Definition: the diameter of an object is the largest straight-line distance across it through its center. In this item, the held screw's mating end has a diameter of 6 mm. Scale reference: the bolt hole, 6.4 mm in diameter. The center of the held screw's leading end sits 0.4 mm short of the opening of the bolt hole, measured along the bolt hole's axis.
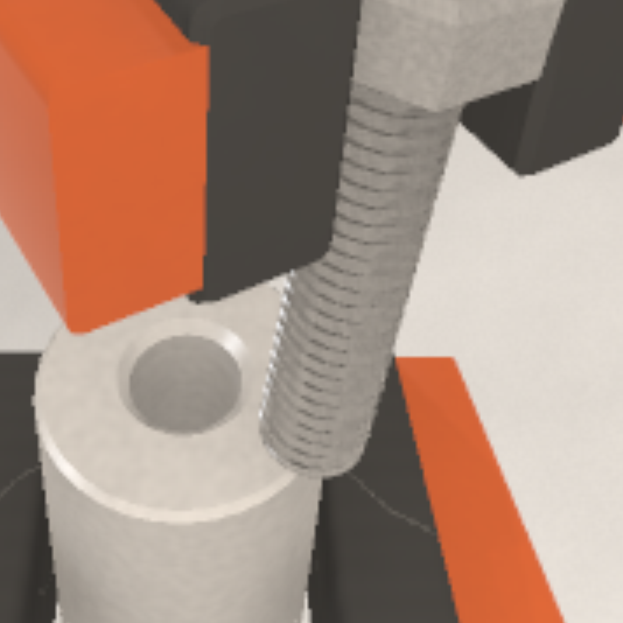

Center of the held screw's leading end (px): (312, 430)
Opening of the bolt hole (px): (185, 373)
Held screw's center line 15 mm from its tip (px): (362, 219)
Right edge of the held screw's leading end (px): (365, 436)
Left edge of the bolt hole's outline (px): (129, 369)
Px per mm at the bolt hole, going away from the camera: 15.2
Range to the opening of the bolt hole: 5.9 cm
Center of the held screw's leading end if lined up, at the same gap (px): (185, 368)
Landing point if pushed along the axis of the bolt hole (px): (311, 434)
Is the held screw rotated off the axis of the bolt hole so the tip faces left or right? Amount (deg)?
4° left
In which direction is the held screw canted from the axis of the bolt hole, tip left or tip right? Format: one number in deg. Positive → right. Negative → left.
-4
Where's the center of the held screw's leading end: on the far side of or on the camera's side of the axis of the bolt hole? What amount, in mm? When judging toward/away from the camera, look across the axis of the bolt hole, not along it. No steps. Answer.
3.3 mm to the camera's side
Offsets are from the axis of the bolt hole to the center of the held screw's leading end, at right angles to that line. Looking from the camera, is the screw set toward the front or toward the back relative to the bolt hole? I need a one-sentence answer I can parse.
It is set toward the front.
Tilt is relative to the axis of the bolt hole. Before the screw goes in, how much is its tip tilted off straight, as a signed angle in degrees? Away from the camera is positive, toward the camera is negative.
-3°
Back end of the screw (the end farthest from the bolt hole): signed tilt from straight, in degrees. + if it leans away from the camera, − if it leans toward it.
3°
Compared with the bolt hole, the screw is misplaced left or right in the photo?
Right
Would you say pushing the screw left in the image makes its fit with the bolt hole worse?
No
